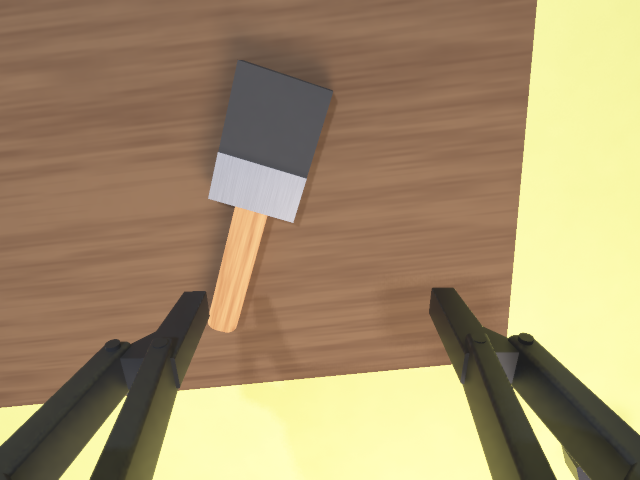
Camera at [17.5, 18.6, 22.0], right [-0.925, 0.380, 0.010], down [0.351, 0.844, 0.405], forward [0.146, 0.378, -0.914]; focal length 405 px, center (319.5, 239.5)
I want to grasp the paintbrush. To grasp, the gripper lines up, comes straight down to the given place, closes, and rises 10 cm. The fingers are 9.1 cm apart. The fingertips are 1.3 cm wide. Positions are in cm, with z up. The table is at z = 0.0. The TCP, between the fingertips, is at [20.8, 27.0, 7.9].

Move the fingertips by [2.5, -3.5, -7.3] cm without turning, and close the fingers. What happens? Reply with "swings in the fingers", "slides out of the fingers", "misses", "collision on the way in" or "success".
success
